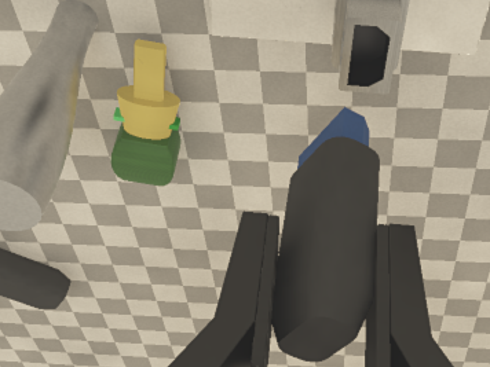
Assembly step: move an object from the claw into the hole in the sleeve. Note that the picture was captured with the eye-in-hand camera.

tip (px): (337, 139)
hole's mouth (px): (368, 57)
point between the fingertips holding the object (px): (324, 246)
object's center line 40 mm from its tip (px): (319, 318)
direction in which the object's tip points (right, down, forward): [0.12, -0.71, 0.69]
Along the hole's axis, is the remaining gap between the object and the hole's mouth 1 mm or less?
no
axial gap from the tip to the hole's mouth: 22 mm
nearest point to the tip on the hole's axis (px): (367, 134)
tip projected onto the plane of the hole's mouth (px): (340, 62)
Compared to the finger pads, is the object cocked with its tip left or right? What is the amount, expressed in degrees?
right, 2°
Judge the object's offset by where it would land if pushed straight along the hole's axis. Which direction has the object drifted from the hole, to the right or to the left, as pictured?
It has drifted to the left.
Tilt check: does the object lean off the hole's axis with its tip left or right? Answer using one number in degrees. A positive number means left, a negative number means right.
-2
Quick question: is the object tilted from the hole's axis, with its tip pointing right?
yes
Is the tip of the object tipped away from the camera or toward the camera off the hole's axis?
away
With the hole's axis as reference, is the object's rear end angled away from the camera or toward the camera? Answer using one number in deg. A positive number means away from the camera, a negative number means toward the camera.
-2
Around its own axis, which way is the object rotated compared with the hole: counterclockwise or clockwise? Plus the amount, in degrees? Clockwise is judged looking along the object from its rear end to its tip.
clockwise, 28°
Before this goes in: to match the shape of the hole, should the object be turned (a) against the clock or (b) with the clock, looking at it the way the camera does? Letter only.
a
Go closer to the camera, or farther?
Closer.
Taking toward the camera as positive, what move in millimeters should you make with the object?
2 mm
